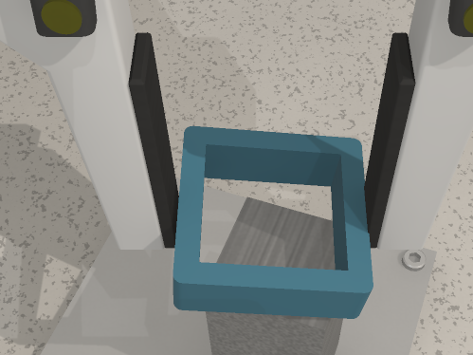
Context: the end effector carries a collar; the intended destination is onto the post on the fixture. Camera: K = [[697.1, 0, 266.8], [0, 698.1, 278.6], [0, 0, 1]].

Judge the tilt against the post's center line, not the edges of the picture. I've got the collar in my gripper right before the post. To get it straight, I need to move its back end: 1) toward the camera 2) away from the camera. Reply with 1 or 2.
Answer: 2
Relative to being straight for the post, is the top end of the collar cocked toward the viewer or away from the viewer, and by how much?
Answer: Toward the viewer, 2°
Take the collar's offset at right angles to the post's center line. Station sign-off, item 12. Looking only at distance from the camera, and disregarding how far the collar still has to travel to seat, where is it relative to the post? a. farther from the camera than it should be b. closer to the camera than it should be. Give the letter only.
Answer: a
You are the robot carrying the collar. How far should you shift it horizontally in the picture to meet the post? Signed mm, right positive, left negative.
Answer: +3 mm
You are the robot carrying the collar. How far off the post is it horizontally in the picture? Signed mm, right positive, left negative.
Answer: -3 mm
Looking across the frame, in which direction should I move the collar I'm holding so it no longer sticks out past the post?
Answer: To the right.
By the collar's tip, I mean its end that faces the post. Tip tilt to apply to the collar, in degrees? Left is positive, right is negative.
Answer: -6°
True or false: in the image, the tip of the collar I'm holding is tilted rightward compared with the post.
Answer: False
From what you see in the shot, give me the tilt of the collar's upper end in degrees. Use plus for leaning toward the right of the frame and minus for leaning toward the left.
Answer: 6°
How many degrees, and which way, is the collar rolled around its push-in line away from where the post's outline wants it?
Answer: 20° counterclockwise.
